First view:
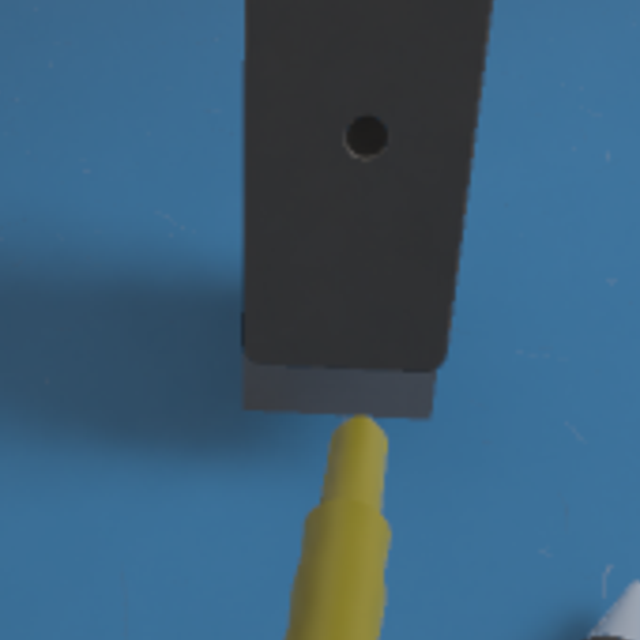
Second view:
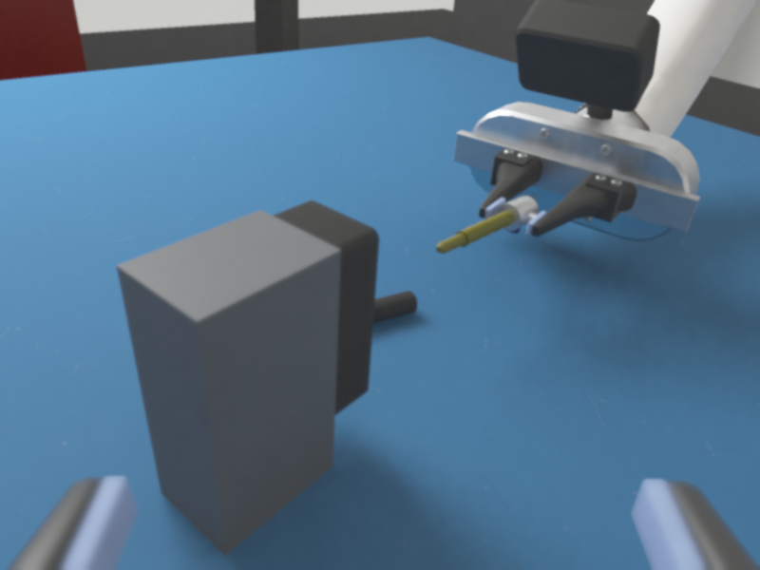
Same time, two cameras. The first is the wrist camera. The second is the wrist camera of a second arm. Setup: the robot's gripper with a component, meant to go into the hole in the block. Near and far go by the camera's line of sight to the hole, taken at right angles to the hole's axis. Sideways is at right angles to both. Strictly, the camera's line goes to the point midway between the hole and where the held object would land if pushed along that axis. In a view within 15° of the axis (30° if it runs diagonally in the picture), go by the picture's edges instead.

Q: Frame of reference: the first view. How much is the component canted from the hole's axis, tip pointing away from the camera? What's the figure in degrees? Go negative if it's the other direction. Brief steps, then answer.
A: Tip at [361, 427]
20 mm back along its center line: [341, 567]
If it were straight, that would be at [363, 566]
The difference has a component of 1.1 px away from the camera
At about 9.27 px/mm, that's 1.1 / 9.27 = 0.1 mm
Its tail end leans asin(0.1 / 20) = 0° that way
Answer: 0

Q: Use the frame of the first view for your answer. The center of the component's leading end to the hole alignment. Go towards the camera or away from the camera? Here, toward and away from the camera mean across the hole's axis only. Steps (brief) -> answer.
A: The first view: tip at [361, 427], hole at [366, 137]
The second view: tip at [438, 249], hole at [337, 290]
Let g be the gap along the axis, d the offset away from the first view's camera, and s the offset to the right in the first view
s ≈ -1.4 mm
In the first view it looks 27.1 mm out along the axis: 0.33 g + 0.94 d + 0.01 s = 27.1
In the second view it looks 45.5 mm out along the axis: 0.79 g - 0.47 d - 0.4 s = 45.5
Solving: g = 61.3 mm, d = 7.3 mm
Answer: towards

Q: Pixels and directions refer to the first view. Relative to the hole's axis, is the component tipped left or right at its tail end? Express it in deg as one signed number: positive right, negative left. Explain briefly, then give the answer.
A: Tip at [361, 427]
20 mm back along its center line: [341, 567]
If it were straight, that would be at [363, 566]
The difference has a component of 21.4 px left
At about 12.37 px/mm, that's 21.4 / 12.37 = 1.7 mm
Its tail end leans asin(1.7 / 20) = 5° that way, so its tip points right
Answer: -5
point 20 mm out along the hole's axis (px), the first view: [368, 192]
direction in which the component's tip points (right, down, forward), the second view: [-0.71, 0.33, -0.62]
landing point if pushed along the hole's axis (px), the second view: [338, 308]
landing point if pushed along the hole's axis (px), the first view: [357, 186]

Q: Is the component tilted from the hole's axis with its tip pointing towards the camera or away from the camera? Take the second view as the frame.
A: away

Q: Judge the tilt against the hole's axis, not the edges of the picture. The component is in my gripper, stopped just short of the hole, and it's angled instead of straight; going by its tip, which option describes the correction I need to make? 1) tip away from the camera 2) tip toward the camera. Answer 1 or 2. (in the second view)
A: 2
